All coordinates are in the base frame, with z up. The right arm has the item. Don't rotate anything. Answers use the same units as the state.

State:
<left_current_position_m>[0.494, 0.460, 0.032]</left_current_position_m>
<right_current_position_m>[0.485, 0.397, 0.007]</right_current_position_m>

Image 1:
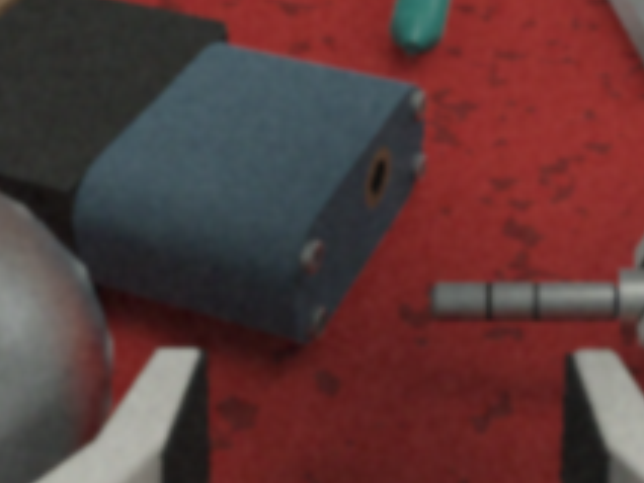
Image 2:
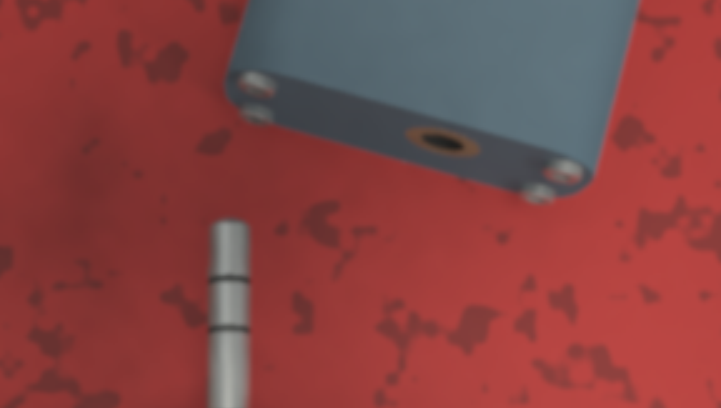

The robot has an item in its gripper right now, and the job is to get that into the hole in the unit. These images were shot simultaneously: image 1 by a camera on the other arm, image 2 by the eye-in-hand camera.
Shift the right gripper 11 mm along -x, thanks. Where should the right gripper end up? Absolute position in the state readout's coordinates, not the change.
[0.474, 0.397, 0.007]
